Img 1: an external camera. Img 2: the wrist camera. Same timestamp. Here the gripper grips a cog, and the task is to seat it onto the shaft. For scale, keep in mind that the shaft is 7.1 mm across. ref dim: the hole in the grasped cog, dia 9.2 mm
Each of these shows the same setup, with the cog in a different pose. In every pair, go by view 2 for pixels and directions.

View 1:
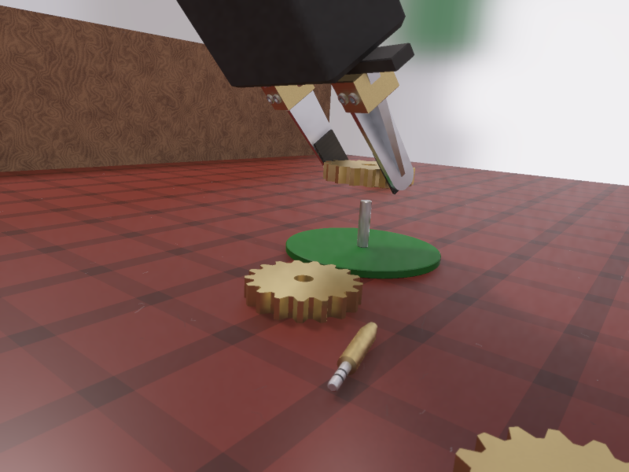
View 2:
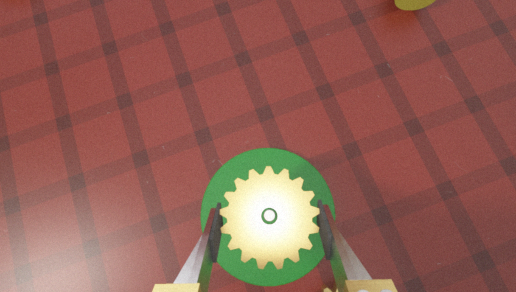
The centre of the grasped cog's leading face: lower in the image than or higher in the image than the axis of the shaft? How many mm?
0.0 mm

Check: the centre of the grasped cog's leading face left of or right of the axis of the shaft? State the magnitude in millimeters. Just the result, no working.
0.0 mm
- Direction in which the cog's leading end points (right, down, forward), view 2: [0.04, 0.22, 0.97]

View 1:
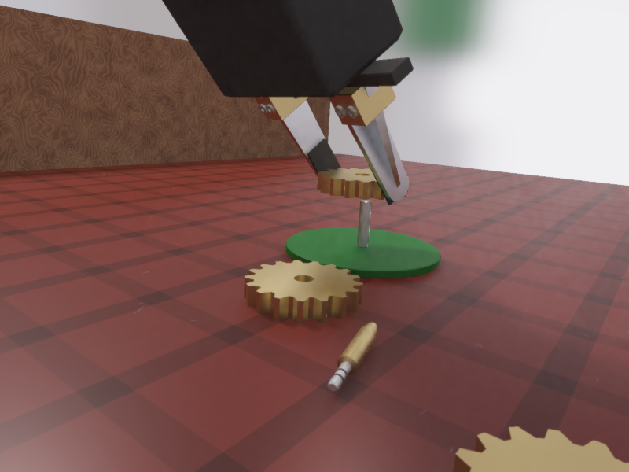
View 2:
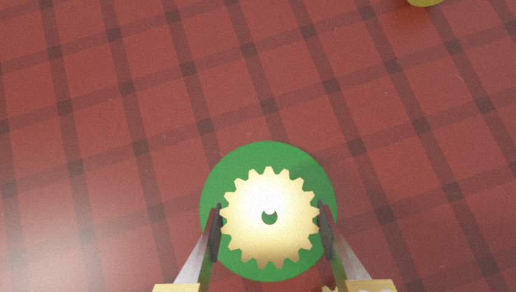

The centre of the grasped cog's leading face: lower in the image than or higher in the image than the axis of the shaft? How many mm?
3.8 mm lower

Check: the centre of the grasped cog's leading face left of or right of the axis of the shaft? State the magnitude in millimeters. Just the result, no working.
0.2 mm left
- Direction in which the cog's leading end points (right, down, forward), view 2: [0.02, 0.20, 0.98]

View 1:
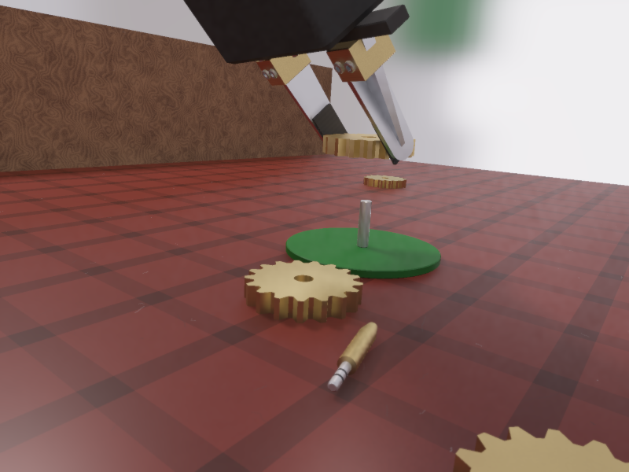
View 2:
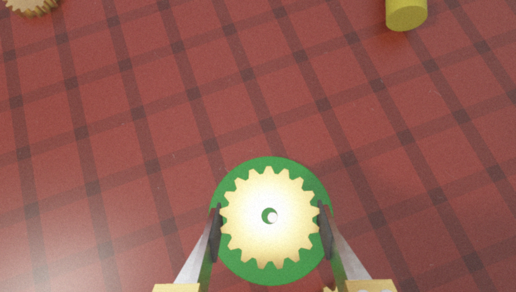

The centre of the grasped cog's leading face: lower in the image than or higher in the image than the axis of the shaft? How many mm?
0.1 mm higher

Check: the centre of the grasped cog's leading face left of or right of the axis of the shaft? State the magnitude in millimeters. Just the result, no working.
2.2 mm left
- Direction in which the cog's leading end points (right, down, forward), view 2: [0.02, 0.24, 0.97]

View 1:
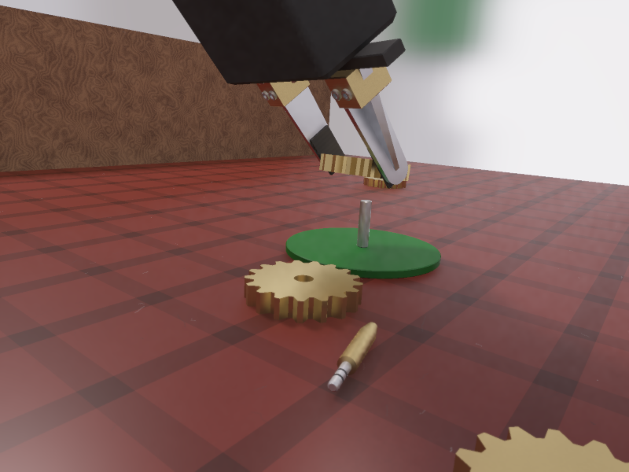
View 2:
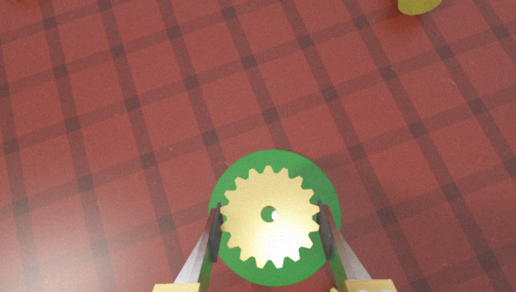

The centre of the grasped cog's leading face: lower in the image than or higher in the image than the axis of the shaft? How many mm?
0.2 mm lower

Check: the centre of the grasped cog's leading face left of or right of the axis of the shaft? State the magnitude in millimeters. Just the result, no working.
4.5 mm left
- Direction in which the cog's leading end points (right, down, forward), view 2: [0.07, 0.34, 0.94]
